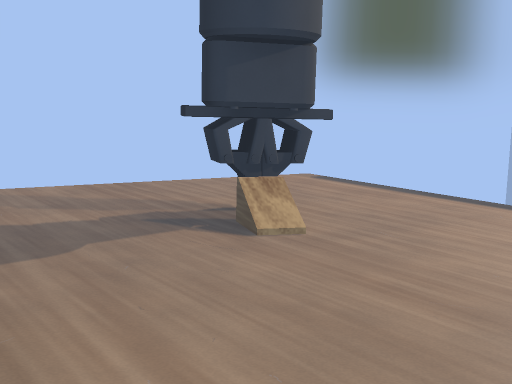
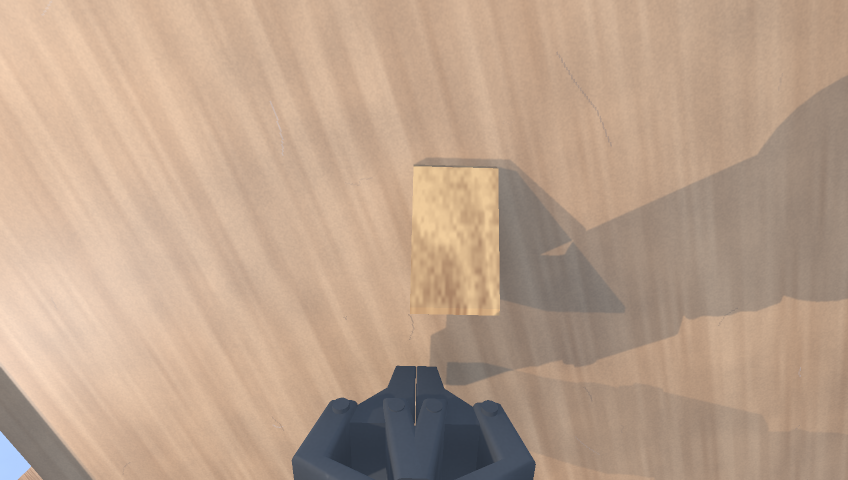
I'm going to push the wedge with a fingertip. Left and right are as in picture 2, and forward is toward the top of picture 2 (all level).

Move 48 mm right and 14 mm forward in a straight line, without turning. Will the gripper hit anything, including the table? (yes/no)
no
